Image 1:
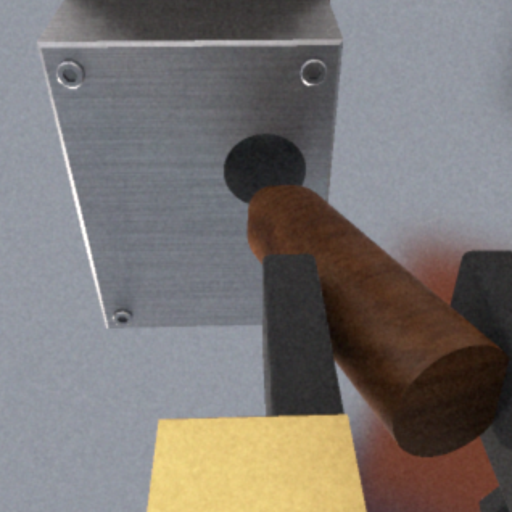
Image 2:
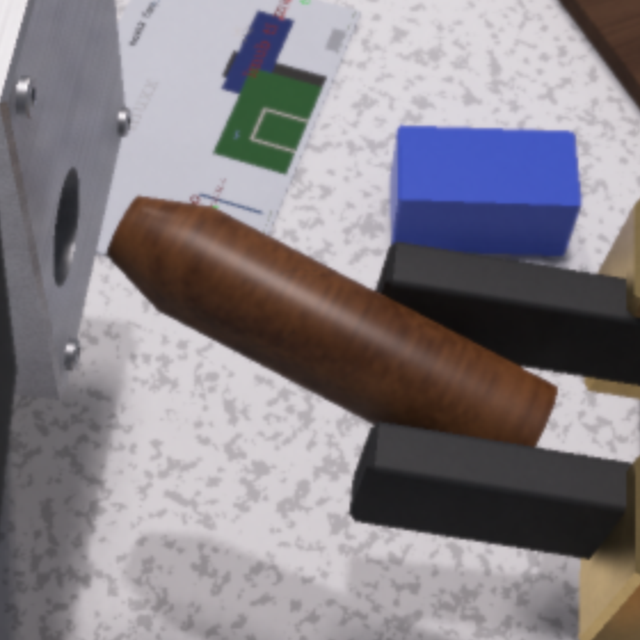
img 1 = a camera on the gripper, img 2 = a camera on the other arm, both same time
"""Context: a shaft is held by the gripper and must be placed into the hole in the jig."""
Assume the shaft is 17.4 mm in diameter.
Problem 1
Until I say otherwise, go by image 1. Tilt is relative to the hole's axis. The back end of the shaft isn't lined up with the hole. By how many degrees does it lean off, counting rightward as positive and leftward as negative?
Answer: +18°
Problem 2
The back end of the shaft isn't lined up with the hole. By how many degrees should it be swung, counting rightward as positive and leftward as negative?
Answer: -18°
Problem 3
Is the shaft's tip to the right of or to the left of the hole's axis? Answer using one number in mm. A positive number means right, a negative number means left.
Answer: 0.6
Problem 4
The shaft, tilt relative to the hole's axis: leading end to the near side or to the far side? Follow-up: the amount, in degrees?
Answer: Far side, 10°
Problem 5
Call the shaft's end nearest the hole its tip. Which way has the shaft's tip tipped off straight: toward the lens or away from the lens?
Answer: Away from the lens, by 10°.
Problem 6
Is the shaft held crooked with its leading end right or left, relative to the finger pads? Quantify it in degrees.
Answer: Left, 17°
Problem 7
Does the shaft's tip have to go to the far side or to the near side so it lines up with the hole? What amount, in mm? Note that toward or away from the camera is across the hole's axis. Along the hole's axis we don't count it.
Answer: Near side, 3.6 mm
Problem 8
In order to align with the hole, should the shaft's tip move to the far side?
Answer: No
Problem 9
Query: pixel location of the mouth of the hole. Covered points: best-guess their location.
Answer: (264, 171)
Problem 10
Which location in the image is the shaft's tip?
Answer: (270, 208)
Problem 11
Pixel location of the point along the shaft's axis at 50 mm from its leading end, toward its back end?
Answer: (387, 332)
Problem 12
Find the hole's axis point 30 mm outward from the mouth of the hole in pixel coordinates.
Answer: (271, 257)
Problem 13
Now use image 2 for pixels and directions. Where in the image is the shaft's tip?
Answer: (122, 225)
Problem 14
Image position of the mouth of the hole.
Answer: (66, 227)
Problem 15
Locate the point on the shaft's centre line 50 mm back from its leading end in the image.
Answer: (426, 385)
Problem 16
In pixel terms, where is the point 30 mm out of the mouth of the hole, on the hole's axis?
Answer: (265, 250)
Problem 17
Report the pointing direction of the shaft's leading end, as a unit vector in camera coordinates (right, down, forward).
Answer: [-0.88, -0.46, 0.06]
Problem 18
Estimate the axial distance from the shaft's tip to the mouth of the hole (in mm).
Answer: 8.9 mm
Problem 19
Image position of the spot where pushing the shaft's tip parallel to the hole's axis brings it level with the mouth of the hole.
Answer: (63, 218)
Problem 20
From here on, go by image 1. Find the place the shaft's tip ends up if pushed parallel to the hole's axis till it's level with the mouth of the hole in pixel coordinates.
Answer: (268, 185)
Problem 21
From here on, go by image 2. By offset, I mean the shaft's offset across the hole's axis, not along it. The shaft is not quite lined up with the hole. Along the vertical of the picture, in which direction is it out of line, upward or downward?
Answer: Upward
